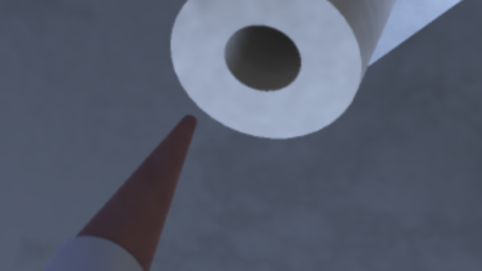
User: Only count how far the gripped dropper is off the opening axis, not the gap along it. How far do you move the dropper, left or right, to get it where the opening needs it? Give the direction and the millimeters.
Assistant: 3.1 mm right
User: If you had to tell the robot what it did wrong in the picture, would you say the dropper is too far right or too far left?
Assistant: I'd say it's too far left.
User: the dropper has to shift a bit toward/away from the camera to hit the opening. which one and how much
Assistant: toward, 3.0 mm
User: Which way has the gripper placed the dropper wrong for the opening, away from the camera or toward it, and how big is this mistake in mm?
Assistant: Away from the camera, 3.0 mm.
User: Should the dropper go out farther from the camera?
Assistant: No
